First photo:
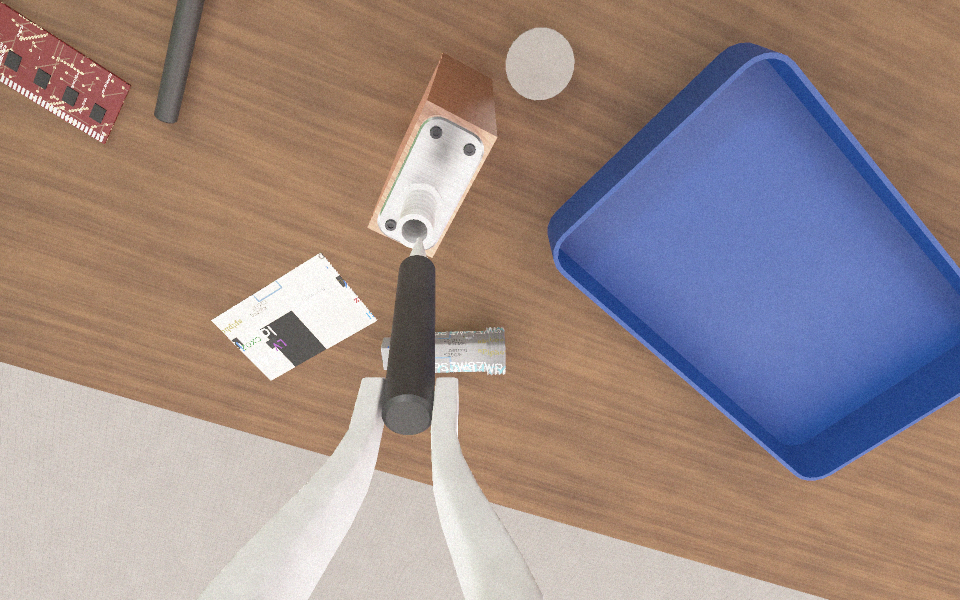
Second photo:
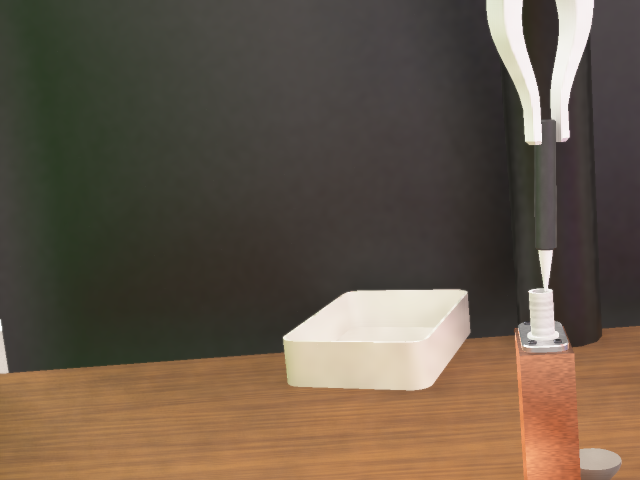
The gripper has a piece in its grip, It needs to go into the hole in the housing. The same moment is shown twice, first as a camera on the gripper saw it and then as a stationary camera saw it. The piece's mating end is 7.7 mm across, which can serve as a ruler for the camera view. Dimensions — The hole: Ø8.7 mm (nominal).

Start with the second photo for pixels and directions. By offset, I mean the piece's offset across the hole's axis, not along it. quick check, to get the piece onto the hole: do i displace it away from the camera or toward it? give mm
away from the camera, 1.5 mm
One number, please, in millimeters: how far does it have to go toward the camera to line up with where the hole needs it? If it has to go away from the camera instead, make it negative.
-1.5 mm
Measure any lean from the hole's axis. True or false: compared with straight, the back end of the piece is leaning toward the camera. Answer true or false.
false
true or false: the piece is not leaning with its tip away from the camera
true
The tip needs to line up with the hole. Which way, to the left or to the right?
Left
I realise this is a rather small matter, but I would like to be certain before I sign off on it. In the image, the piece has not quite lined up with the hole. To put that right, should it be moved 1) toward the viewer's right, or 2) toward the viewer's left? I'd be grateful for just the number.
2
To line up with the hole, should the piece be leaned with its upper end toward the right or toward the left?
Its upper end should be leaned toward the left.
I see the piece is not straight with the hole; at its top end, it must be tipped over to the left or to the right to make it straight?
It must be tipped to the left.
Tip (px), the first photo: [419, 239]
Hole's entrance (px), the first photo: [414, 231]
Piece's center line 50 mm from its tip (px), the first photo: [414, 318]
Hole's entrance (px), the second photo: [540, 291]
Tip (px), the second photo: [545, 291]
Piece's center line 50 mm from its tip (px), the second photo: [545, 196]
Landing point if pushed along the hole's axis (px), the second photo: [545, 291]
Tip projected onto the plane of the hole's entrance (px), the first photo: [419, 239]
